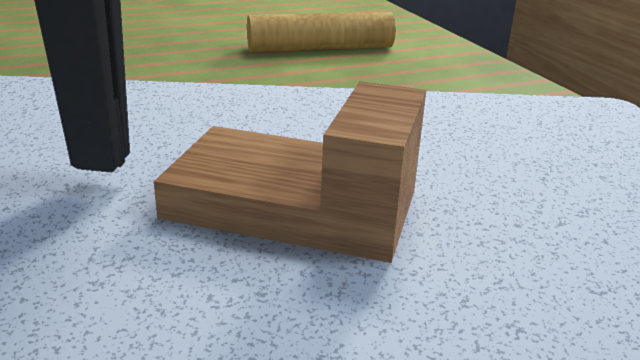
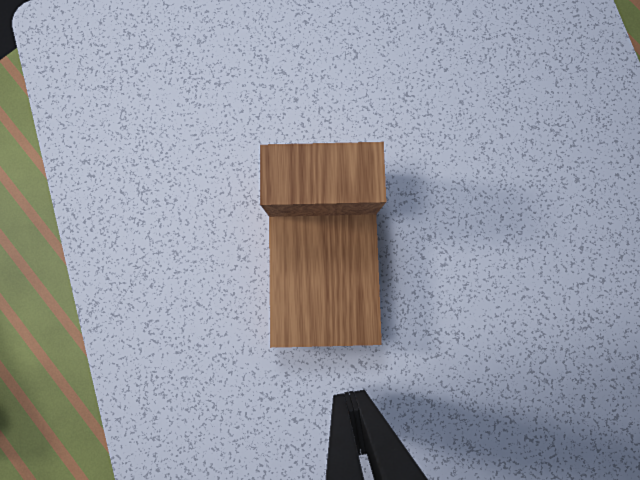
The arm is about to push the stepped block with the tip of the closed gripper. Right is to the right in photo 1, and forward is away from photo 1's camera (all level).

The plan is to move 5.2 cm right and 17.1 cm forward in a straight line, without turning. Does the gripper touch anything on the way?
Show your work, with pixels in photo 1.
Path of the gripper's tip: [101, 163] to [272, 35]
Height above the table: 1.0 cm to 1.0 cm
After 16.0 cm, a finger hits the rod at [251, 37].
Answer: Yes
